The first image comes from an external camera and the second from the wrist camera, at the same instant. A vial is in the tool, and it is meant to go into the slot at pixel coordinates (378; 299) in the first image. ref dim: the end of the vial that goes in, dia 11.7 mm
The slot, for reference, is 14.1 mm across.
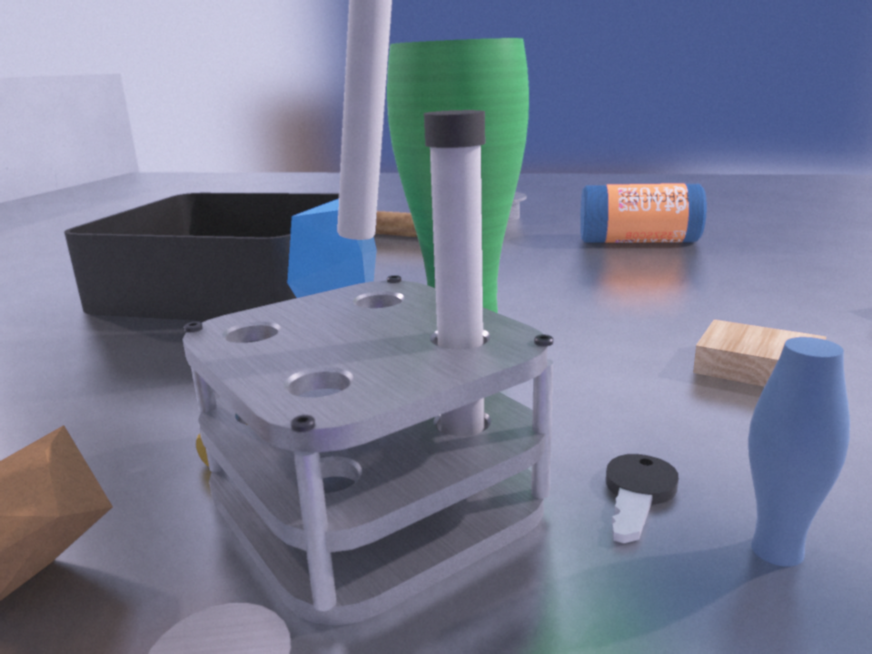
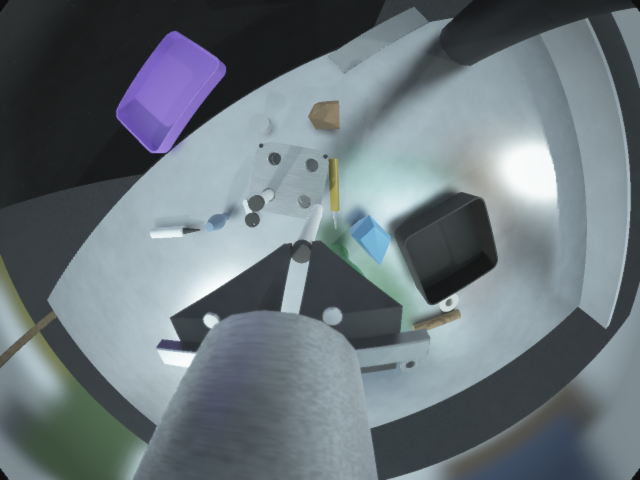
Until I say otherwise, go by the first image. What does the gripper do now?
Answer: Swing the vial's rear end 7.9° left, pivoting on its tip. Move the vial 5.5 mm right and 14.7 mm towards the camera. Then slide it straight in.
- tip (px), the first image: x=355, y=235
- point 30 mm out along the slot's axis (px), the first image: x=371, y=201
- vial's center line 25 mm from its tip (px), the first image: x=360, y=154
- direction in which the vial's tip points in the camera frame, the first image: [-0.10, 0.93, 0.36]
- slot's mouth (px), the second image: x=304, y=201
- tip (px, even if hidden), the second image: x=317, y=209
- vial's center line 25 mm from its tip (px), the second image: x=314, y=217
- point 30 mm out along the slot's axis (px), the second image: x=302, y=206
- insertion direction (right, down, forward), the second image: [0.00, -0.31, 0.95]
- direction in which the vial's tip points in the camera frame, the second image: [0.10, -0.40, 0.91]
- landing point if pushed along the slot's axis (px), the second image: x=318, y=206
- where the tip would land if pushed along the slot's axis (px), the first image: x=360, y=286
